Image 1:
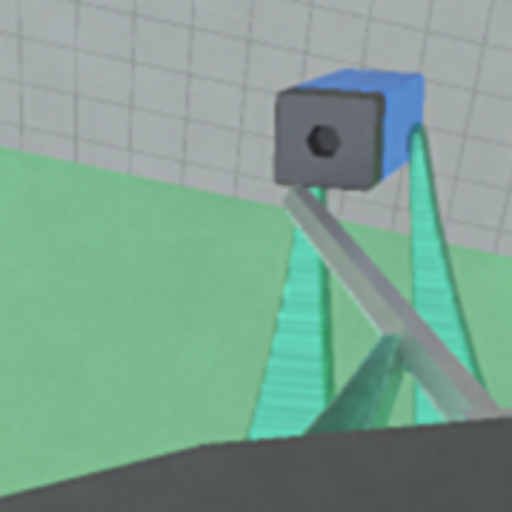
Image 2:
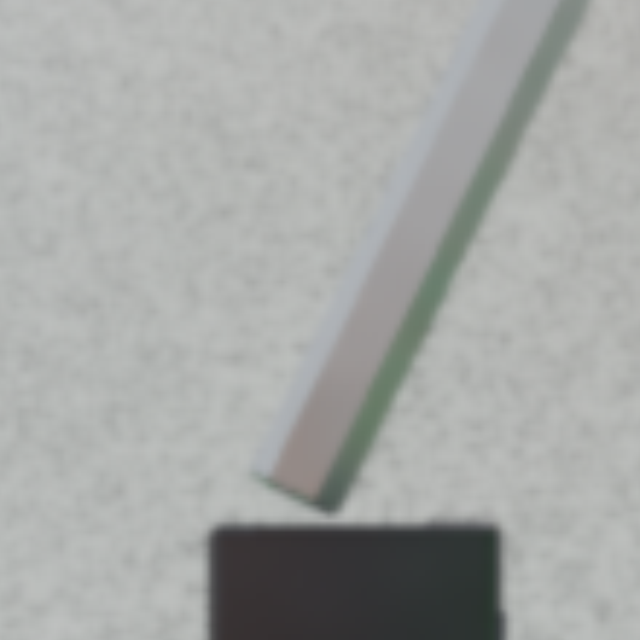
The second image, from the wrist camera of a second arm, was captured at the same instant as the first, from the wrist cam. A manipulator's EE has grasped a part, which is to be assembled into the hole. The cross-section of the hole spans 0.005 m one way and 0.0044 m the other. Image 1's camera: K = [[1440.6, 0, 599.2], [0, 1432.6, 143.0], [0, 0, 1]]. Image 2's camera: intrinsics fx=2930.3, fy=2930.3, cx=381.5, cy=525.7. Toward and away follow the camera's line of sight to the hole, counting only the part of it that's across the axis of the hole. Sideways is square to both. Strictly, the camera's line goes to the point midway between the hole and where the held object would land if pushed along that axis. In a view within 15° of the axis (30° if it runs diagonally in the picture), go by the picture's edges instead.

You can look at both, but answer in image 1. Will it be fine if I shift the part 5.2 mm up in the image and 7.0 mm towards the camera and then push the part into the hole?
No. Tilt the part's rear end 16° up in the image and 21° away from the camera, pivoting on its leading end. Then make that move, and guide it straight in.
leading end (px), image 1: [298, 201]
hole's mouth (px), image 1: [323, 141]
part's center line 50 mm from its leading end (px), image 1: [389, 313]
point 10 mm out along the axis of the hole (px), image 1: [303, 152]
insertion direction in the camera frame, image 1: [0.07, -0.14, 0.99]
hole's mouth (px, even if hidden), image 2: [355, 532]
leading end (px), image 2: [291, 497]
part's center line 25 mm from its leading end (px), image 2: [533, 2]
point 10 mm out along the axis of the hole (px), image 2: [354, 324]
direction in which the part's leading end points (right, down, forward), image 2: [-0.44, 0.90, -0.03]
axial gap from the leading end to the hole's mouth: 1.0 mm
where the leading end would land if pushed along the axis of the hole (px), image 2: [291, 519]
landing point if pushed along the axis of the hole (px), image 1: [300, 200]

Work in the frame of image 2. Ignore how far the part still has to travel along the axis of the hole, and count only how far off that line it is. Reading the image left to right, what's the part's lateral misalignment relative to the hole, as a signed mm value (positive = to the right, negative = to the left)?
-3.0 mm

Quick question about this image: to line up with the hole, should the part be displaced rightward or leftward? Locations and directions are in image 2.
It should be displaced rightward.
